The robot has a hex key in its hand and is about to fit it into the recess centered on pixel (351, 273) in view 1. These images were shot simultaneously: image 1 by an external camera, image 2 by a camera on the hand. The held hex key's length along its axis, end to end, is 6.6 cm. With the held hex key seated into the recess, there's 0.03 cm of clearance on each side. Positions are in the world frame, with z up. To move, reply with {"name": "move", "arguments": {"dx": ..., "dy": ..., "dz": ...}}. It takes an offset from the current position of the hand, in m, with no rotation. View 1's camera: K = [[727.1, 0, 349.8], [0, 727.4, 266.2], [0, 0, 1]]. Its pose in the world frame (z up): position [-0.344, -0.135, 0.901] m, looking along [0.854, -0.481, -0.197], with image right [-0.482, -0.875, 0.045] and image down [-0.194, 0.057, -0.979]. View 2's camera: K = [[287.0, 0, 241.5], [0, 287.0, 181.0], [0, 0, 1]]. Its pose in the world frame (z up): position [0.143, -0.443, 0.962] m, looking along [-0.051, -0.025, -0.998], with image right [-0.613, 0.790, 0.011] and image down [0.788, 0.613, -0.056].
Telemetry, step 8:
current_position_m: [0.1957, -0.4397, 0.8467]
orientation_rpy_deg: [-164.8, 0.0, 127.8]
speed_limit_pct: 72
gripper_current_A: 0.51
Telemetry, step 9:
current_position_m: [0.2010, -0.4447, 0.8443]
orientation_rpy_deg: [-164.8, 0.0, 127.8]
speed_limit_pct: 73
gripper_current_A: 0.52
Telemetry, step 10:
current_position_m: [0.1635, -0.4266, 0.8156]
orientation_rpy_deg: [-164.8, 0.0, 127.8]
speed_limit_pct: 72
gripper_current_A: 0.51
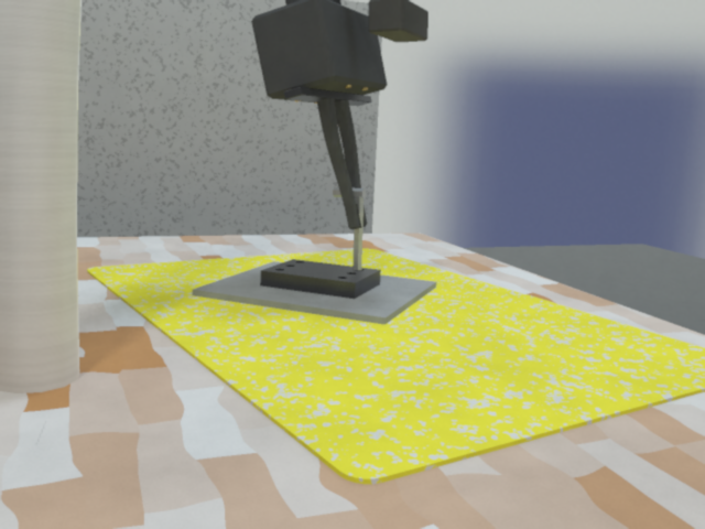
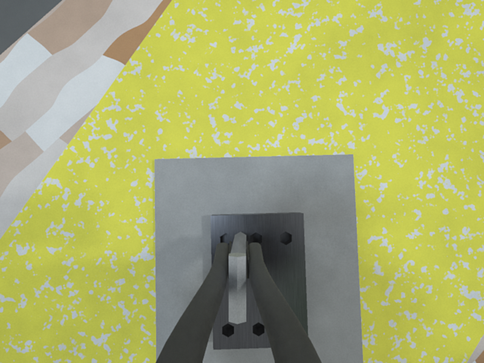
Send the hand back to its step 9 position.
{"name": "move", "arguments": {"dx": 0.0375, "dy": -0.0181, "dz": 0.0287}}
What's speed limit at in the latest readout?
72%
